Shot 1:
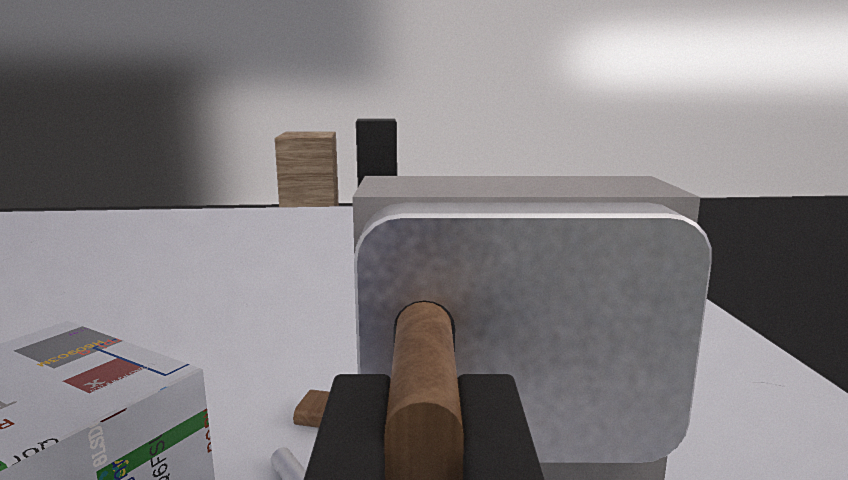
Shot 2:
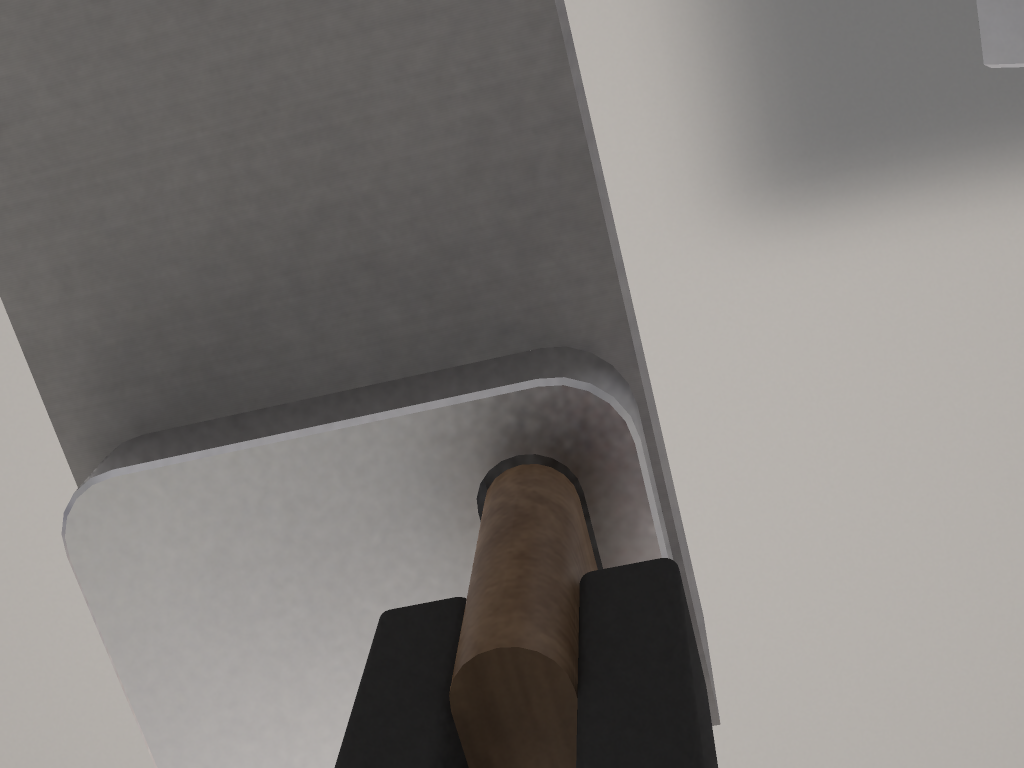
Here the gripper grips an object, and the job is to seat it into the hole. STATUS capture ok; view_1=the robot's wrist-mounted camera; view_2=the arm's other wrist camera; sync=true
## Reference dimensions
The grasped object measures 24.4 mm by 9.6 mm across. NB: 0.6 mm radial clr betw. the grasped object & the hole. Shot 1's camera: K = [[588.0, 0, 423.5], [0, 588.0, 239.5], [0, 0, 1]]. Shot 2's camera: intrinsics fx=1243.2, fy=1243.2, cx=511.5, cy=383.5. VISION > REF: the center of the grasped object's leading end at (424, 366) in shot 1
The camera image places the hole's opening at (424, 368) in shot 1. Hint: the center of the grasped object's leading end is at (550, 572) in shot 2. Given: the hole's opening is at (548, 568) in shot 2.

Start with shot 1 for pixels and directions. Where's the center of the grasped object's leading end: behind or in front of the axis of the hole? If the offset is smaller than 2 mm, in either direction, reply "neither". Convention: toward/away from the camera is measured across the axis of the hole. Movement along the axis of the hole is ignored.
neither
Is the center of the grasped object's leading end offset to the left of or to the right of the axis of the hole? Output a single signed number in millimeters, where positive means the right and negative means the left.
-0.1
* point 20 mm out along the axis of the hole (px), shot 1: (424, 434)
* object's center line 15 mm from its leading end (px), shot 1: (424, 413)
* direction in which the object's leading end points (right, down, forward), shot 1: [0.00, -0.27, 0.96]
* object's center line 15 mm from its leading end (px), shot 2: (544, 655)
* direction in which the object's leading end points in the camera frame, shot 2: [0.06, -0.36, 0.93]
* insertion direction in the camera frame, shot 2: [0.06, -0.36, 0.93]
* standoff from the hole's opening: 0.2 mm
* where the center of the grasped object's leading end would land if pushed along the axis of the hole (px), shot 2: (550, 571)
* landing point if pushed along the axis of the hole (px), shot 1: (424, 366)
